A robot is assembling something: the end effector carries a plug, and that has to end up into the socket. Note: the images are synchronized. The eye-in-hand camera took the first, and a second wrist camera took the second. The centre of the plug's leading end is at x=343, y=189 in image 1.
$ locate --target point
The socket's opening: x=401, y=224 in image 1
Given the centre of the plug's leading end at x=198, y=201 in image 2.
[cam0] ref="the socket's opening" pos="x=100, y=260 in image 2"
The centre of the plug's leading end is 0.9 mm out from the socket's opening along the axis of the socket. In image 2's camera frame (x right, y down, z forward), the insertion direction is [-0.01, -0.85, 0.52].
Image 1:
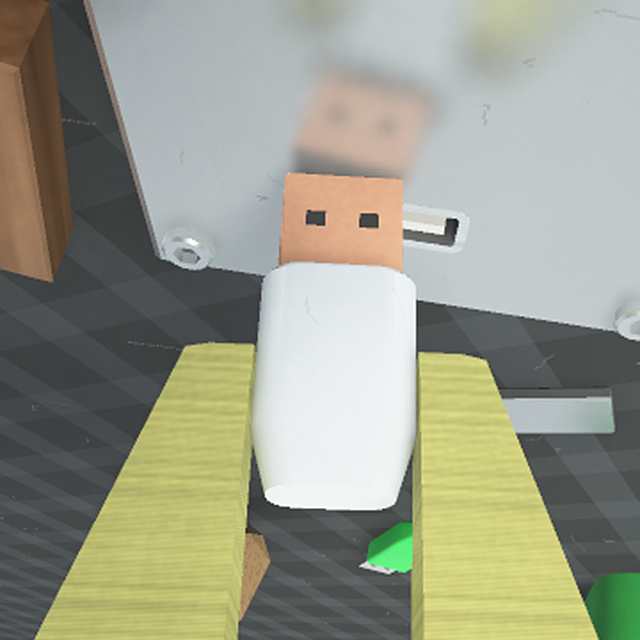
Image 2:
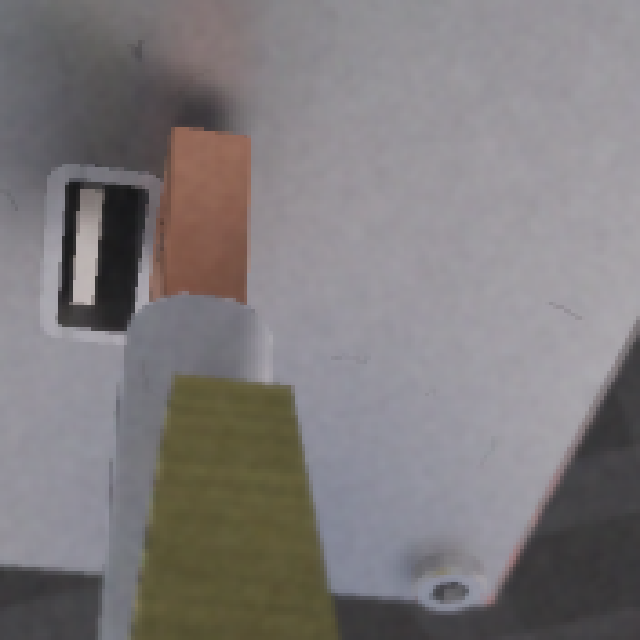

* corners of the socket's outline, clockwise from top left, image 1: x=346, y=201, x=460, y=219, x=453, y=247, x=345, y=229
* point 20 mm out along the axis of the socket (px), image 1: x=374, y=382
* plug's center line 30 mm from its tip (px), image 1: x=332, y=454
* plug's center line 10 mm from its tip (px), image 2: x=192, y=342
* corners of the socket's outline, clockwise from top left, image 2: x=66, y=177, x=150, y=187, x=131, y=333, x=56, y=325
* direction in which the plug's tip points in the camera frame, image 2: [0.02, -0.91, 0.41]
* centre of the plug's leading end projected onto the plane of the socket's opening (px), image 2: x=198, y=190
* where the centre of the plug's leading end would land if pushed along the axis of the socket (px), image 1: x=345, y=182
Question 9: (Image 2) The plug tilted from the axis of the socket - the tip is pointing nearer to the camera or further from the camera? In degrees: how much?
nearer, 7 degrees
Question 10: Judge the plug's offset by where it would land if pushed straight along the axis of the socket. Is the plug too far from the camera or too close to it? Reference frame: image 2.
Too close to the camera, by 6 mm.
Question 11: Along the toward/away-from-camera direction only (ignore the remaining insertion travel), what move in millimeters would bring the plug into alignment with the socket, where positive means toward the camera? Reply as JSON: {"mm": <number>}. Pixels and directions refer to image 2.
{"mm": -6}
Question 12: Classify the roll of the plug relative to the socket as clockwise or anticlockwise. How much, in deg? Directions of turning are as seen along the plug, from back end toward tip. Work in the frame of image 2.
0 degrees
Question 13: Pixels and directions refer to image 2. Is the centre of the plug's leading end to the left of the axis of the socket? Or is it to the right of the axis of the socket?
right
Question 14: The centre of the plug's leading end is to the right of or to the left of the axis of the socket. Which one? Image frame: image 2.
right
